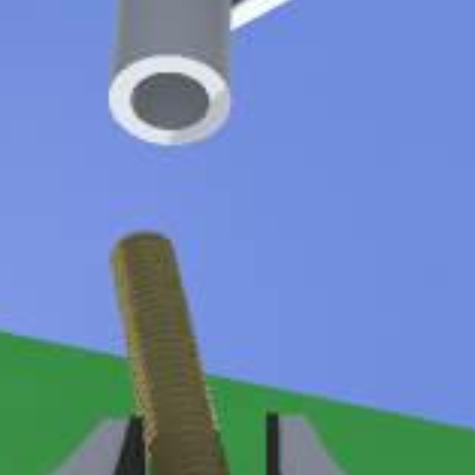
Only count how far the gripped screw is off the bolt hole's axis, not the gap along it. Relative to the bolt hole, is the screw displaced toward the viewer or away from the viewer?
Away from the viewer
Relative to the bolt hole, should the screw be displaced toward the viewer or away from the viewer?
Toward the viewer
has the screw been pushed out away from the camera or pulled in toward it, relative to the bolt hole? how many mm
pushed out away from the camera, 15.8 mm
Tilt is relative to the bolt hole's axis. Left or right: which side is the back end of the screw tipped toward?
Right
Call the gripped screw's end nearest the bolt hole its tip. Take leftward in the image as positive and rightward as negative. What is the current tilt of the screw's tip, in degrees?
10°
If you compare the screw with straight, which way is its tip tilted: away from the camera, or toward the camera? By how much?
Away from the camera, 11 degrees
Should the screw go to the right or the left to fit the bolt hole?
It should go to the right.
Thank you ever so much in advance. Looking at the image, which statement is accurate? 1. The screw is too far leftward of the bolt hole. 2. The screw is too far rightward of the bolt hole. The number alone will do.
1
